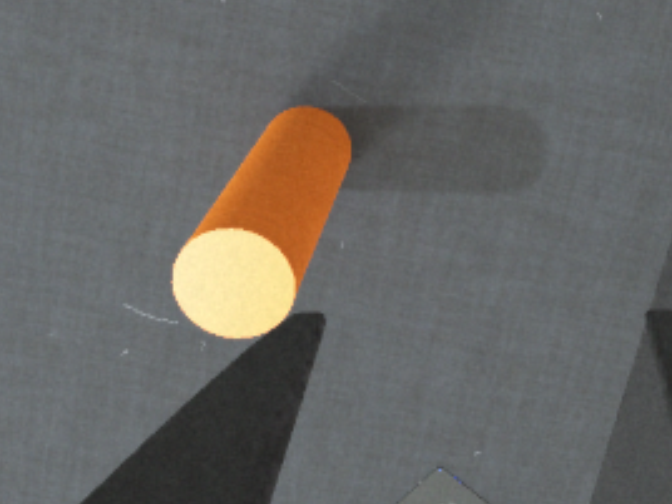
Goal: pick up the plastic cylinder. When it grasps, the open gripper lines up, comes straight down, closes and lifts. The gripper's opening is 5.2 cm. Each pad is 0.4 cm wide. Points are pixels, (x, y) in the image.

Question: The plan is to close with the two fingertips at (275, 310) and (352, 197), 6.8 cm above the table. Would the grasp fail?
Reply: Yes
